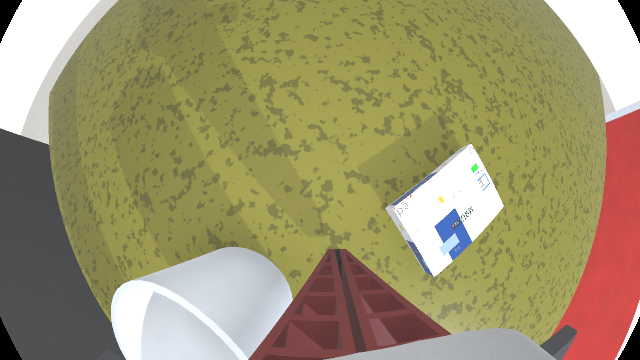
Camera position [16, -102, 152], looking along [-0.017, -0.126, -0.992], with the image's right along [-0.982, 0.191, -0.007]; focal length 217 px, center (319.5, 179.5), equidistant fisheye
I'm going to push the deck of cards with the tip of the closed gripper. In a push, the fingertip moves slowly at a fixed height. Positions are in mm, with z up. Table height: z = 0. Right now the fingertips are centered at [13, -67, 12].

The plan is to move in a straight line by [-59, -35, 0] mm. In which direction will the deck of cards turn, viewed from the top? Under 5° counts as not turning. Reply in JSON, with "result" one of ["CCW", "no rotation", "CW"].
{"result": "CW"}

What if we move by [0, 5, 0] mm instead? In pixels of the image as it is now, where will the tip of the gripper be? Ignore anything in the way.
[338, 265]

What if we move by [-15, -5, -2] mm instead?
[357, 246]

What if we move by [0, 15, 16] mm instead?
[343, 287]
